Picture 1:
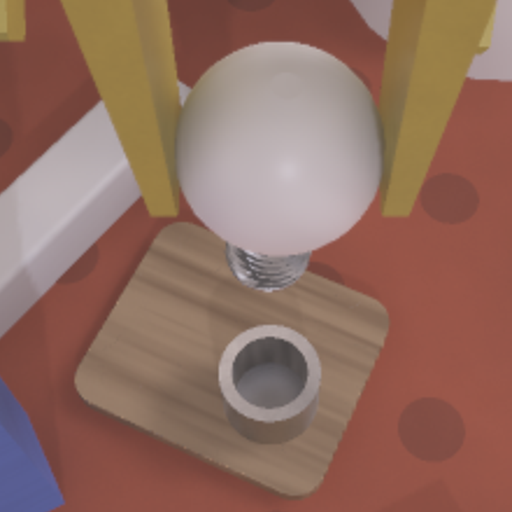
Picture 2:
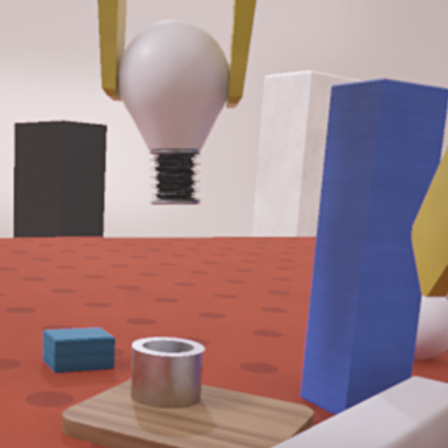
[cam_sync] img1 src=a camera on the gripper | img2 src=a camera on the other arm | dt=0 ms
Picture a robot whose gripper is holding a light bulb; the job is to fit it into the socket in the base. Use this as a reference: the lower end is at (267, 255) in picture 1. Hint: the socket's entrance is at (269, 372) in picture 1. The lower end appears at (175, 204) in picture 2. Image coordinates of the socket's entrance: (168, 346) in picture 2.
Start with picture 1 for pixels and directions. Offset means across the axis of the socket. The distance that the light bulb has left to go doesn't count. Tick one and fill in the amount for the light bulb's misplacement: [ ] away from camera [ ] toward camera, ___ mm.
Away from camera, 4.8 mm

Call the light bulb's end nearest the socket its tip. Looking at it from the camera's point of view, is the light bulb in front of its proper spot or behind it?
behind

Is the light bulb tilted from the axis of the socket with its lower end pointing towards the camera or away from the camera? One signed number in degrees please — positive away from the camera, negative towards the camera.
1
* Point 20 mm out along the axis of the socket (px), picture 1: (268, 331)
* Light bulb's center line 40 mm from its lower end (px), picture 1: (284, 110)
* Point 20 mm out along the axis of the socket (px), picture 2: (172, 276)
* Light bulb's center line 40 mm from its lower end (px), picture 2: (173, 43)
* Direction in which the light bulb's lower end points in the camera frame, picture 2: [0.01, 0.98, 0.20]
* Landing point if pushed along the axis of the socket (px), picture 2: (167, 350)
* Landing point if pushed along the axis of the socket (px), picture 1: (270, 349)

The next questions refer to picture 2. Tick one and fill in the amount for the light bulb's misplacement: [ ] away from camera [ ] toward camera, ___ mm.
Toward camera, 4.8 mm
